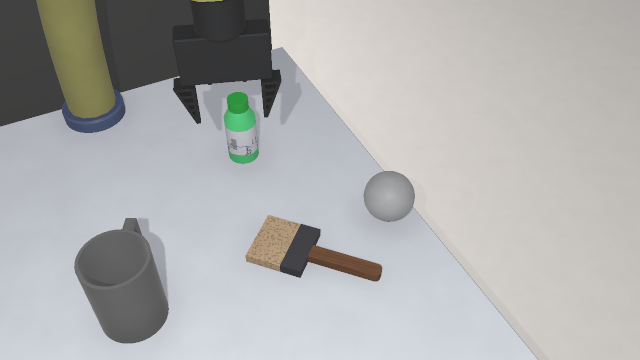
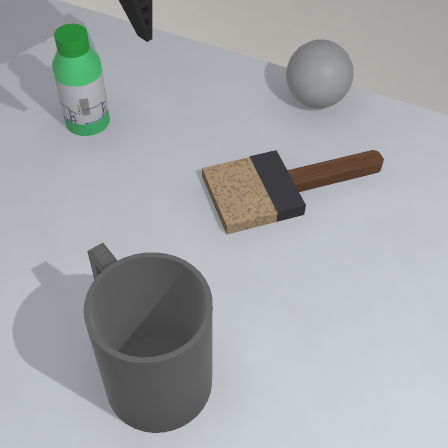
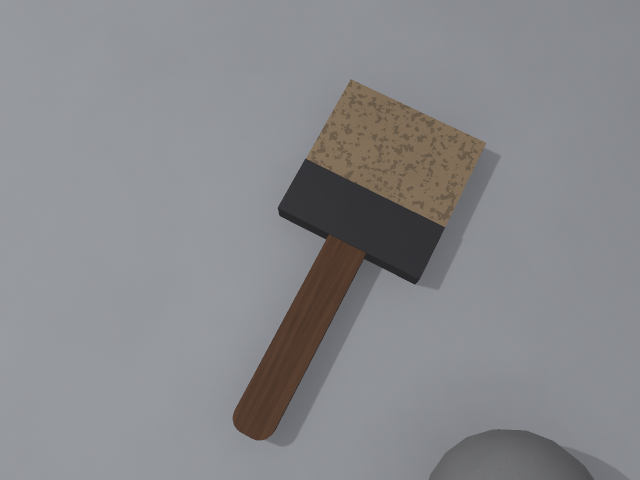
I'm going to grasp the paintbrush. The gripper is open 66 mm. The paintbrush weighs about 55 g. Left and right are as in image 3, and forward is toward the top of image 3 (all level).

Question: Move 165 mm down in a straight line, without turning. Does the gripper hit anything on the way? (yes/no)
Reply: no
